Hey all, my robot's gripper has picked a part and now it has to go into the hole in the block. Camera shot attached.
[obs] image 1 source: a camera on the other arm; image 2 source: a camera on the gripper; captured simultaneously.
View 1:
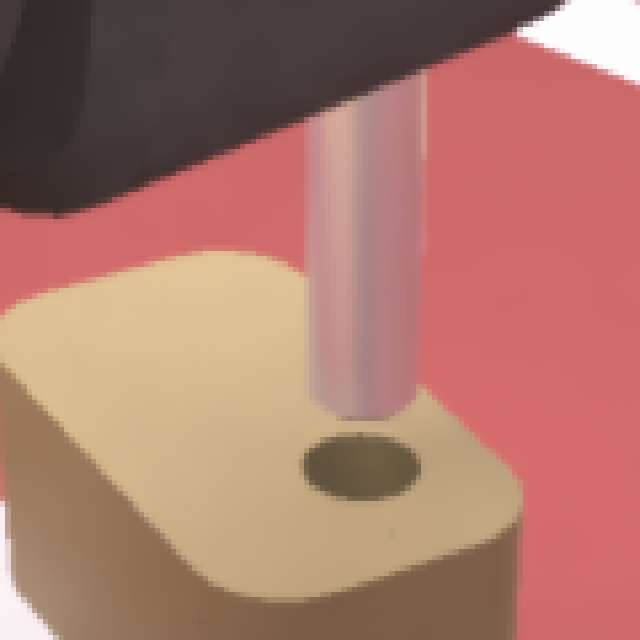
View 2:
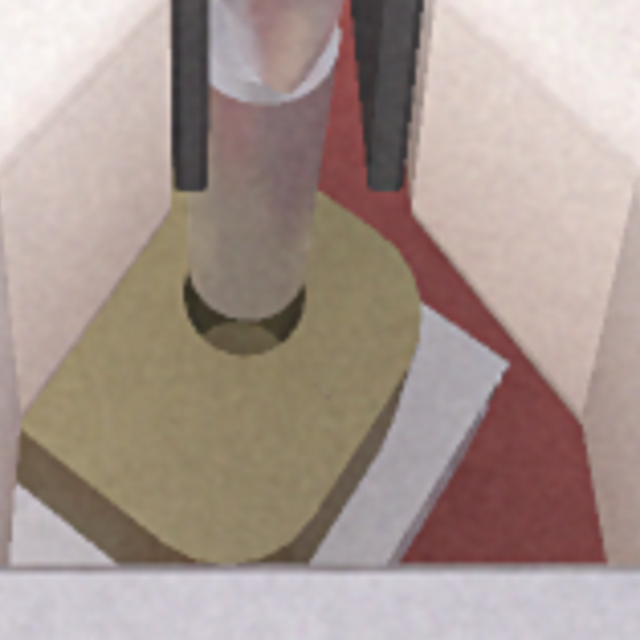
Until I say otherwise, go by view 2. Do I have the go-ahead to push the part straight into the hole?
Yes. It's lined up and straight, so guide it straight in.
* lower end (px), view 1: [362, 396]
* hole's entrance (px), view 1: [361, 466]
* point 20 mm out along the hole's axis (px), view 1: [364, 259]
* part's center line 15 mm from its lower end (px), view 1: [364, 237]
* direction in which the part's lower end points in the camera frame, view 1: [-0.08, 0.74, 0.66]
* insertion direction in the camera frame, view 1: [-0.08, 0.74, 0.67]
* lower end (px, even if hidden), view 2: [246, 264]
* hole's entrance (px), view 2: [244, 293]
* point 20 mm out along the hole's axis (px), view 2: [250, 204]
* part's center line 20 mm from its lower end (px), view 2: [253, 167]
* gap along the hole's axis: 0.0070 m
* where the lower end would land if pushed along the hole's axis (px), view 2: [244, 294]
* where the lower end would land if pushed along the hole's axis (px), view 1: [361, 467]
